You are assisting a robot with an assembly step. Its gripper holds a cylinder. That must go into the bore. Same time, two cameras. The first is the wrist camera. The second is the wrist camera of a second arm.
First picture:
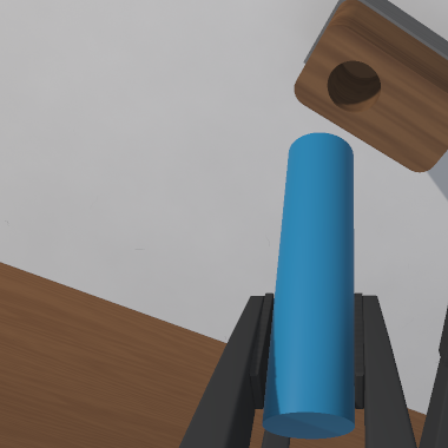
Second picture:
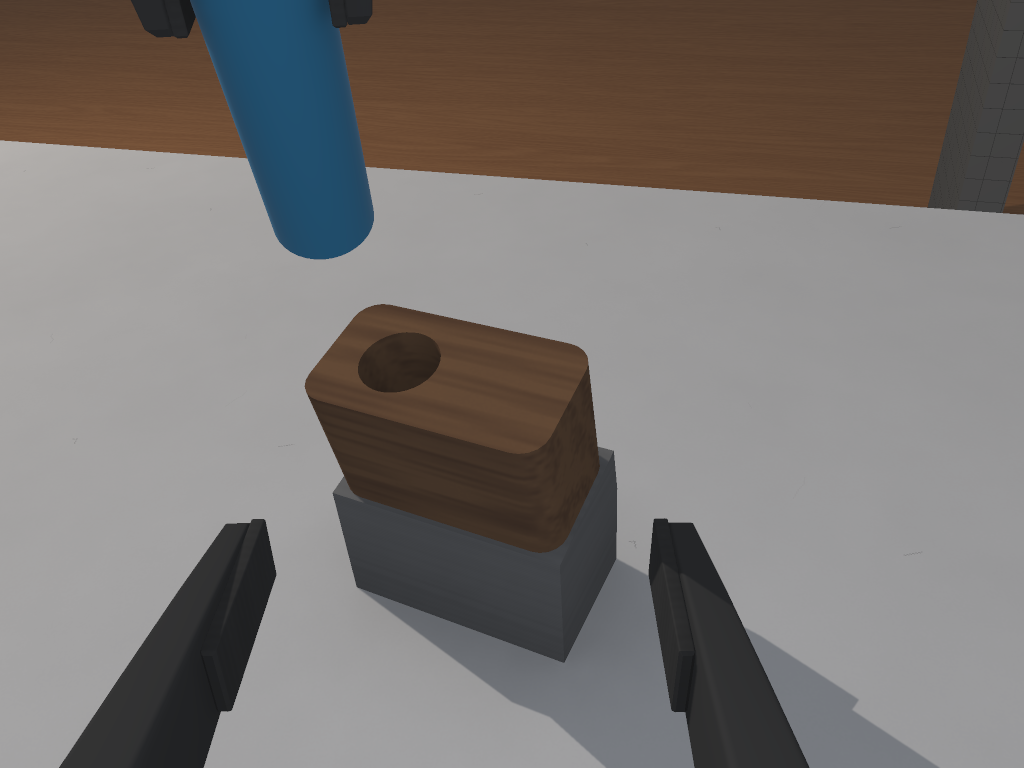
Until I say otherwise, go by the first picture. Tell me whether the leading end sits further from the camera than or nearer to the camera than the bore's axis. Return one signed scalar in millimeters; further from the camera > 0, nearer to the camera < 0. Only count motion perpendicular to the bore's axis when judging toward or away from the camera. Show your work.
The first picture: leading end at (321, 156), bore at (354, 87)
The second picture: leading end at (323, 217), bore at (399, 361)
Let g be the gap along the axis, d the offset away from the first picture's camera, and s the offset to the right in the first picture
s ≈ -3.3 mm
In the first picture it looks 24.6 mm out along the axis: 0.38 g + 0.92 d + 0.02 s = 24.6
In the second picture it looks 34.4 mm out along the axis: 0.74 g - 0.59 d - 0.33 s = 34.4
Solving: g = 49.9 mm, d = 6.2 mm
So: 6.2

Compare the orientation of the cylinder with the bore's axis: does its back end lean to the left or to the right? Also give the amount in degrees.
Right, 12 degrees

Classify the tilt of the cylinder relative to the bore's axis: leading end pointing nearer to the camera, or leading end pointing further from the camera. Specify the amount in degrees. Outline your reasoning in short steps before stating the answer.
Leading end at (321, 156)
50 mm back along its center line: (315, 287)
If it were straight, that would be at (287, 249)
The difference has a component of 35.3 px further from the camera
At about 2.78 px/mm, that's 35.3 / 2.78 = 12.7 mm
Its back end leans asin(12.7 / 50) = 15° that way, so its leading end points nearer to the camera
So: Nearer, 15 degrees
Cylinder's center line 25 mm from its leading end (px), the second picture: (301, 136)
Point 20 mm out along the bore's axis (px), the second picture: (380, 303)
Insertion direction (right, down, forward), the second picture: [0.14, 0.68, 0.72]
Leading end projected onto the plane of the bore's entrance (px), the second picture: (380, 377)
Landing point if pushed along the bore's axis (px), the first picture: (342, 97)
